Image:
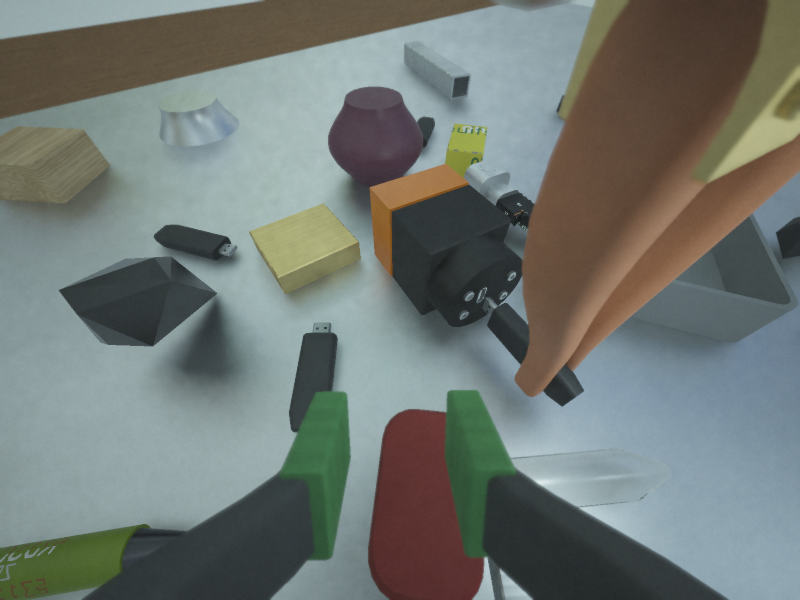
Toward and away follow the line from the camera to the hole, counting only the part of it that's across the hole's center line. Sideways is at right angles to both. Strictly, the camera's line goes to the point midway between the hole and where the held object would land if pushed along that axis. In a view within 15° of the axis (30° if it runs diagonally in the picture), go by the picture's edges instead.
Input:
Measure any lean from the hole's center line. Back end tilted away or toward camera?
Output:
away

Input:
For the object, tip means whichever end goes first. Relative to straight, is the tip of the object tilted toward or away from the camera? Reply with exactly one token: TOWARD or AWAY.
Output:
TOWARD

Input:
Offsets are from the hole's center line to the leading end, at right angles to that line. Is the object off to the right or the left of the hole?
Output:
It's off to the left.
